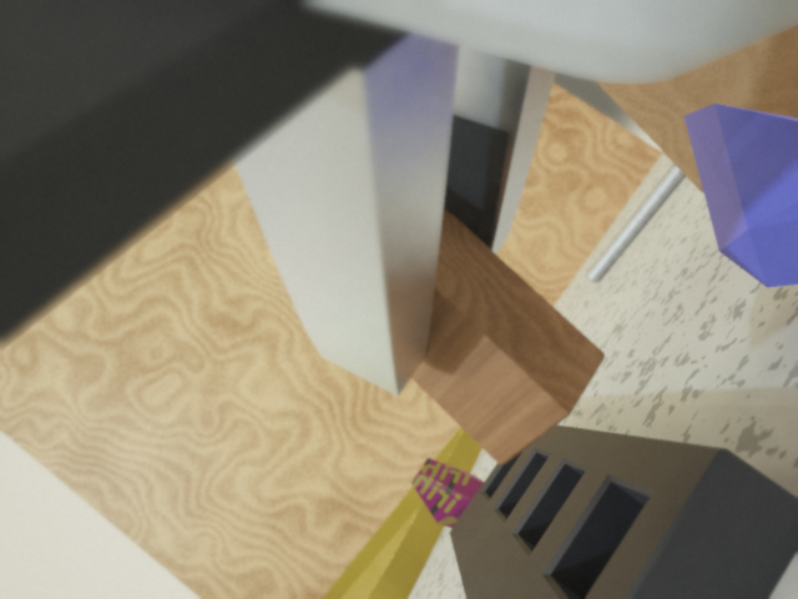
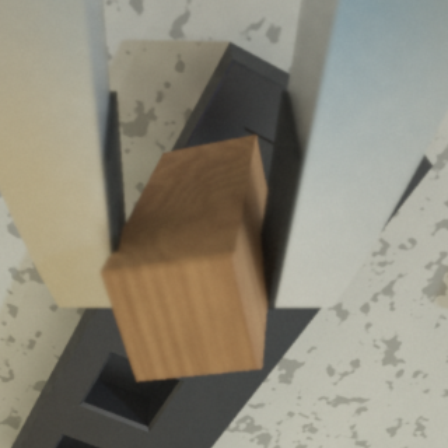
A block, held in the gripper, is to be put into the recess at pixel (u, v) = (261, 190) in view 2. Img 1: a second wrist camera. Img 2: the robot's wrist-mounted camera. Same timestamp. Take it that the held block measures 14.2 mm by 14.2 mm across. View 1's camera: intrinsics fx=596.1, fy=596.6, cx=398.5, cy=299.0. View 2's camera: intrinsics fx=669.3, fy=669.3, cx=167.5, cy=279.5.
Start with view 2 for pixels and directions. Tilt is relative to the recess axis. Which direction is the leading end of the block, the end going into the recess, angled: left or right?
right

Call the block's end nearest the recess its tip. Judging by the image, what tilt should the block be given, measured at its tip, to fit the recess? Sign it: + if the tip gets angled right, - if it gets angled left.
-7°

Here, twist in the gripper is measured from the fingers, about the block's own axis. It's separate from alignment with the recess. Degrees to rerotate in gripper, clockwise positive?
+14°

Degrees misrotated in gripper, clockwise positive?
-14°

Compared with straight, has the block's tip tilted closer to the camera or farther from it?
Farther from the camera.

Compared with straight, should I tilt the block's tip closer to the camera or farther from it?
Closer to the camera.

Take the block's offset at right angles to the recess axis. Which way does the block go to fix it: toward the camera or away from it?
Away from the camera, 7.9 mm.

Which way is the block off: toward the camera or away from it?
Toward the camera, 7.9 mm.

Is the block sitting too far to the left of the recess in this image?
Yes
